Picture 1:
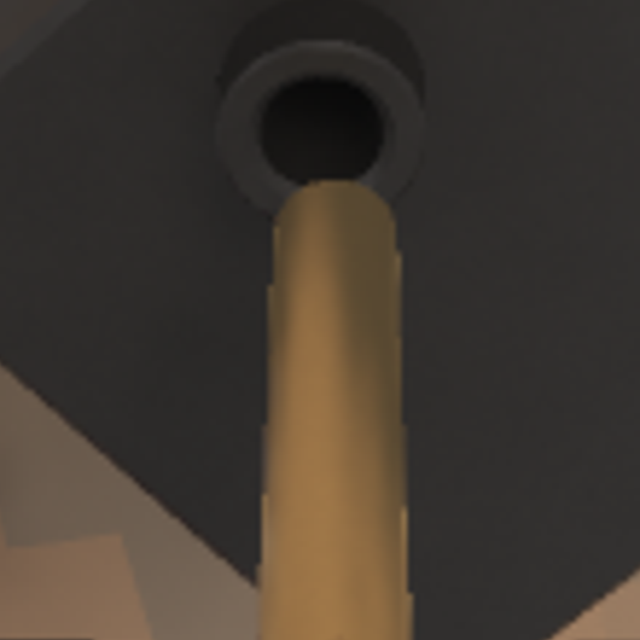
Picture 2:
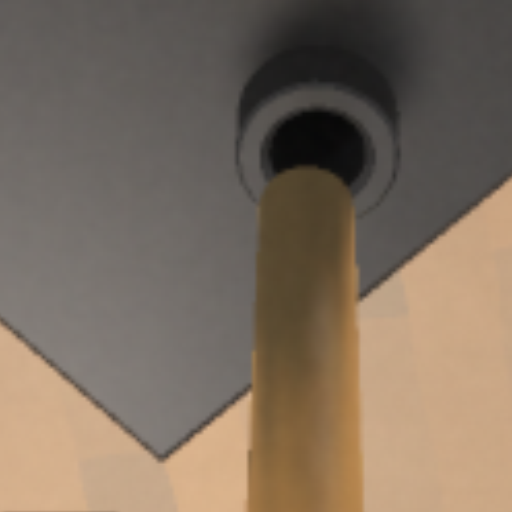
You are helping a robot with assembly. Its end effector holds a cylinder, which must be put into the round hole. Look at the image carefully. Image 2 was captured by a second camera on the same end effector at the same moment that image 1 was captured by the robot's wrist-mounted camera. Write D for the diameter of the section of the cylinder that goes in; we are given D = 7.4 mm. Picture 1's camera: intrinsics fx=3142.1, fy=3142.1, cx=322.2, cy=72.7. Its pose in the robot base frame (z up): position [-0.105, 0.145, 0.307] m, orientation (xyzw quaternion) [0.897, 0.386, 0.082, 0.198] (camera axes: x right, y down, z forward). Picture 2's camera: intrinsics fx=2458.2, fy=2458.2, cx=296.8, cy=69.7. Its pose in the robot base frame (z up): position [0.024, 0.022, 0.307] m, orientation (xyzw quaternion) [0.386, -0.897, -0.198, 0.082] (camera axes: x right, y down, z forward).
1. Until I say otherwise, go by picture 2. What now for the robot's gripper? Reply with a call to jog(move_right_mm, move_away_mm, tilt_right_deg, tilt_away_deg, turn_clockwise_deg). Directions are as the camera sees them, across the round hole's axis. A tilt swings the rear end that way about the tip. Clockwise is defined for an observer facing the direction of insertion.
jog(0.9, 1.1, 0, 0, 0)
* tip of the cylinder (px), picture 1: (335, 234)
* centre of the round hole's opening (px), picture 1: (321, 138)
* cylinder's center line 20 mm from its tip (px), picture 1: (334, 403)
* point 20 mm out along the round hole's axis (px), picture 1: (319, 290)
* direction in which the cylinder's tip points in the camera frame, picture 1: [0.01, -0.42, 0.91]
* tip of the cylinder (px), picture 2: (306, 209)
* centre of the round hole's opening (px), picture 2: (317, 158)
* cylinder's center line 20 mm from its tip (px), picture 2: (305, 343)
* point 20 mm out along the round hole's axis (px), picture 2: (318, 279)
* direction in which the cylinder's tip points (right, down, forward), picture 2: [0.01, -0.42, 0.91]
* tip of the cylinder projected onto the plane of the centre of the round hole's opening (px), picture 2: (306, 146)
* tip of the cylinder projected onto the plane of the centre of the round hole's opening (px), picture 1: (335, 154)

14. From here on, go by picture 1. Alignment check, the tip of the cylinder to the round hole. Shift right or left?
left

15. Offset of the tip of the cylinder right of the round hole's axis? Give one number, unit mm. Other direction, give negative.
1
